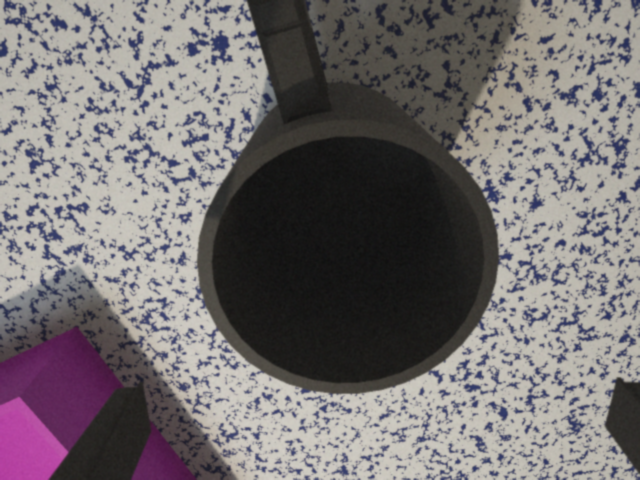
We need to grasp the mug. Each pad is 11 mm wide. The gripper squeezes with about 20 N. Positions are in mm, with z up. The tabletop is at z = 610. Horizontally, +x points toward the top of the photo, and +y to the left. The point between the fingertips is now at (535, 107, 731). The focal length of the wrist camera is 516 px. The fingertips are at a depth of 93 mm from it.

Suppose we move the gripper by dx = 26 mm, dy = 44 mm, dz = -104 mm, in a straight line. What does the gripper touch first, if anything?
The mug

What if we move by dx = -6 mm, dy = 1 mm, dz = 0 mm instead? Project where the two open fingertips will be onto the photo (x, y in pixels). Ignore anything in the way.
(148, 432) and (600, 427)

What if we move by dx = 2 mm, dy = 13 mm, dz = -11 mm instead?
(99, 359) and (517, 354)
